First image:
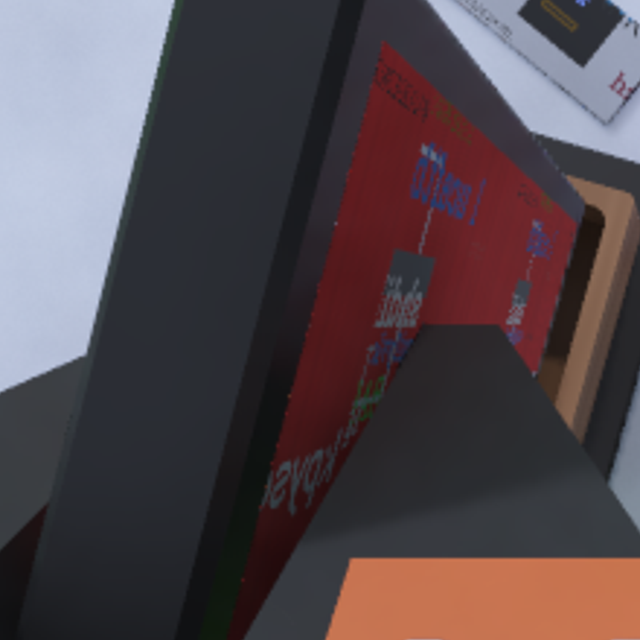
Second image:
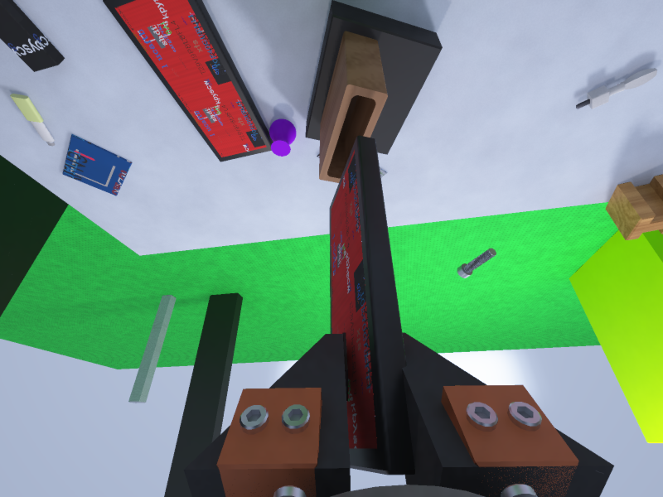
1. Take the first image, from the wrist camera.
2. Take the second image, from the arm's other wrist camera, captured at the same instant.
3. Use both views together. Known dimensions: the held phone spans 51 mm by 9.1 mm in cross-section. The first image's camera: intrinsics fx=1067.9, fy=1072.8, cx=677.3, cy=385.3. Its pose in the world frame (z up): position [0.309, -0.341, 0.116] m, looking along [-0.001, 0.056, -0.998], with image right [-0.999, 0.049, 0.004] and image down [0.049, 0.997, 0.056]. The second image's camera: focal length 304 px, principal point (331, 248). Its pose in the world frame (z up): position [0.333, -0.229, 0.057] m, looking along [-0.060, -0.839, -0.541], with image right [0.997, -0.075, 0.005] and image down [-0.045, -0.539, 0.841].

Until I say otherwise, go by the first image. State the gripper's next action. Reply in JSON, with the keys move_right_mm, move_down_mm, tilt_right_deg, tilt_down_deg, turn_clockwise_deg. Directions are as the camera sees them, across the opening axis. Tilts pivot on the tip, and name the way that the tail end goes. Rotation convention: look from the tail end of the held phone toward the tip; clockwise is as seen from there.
{"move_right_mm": -0.4, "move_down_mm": 0.1, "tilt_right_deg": 0, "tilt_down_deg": 0, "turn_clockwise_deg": 0}
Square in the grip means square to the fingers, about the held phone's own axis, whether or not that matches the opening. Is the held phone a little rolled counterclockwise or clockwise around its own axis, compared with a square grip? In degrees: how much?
16° clockwise
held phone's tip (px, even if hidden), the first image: (518, 344)
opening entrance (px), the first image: (536, 342)
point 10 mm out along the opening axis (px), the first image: (529, 343)
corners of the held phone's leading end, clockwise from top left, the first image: (537, 190), (581, 203), (500, 496), (456, 484)
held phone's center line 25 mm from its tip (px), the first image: (491, 349)
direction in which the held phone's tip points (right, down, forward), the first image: [0.00, -0.06, 1.00]
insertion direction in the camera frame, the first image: [0.00, -0.06, 1.00]
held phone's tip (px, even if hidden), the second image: (349, 177)
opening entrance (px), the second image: (348, 142)
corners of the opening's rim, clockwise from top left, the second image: (352, 93), (377, 100), (345, 179), (326, 176)
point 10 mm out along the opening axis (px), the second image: (349, 154)
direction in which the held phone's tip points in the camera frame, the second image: [-0.01, -0.84, 0.55]
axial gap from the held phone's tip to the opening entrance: 27 mm
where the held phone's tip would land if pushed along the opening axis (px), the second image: (347, 142)
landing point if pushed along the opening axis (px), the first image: (539, 342)
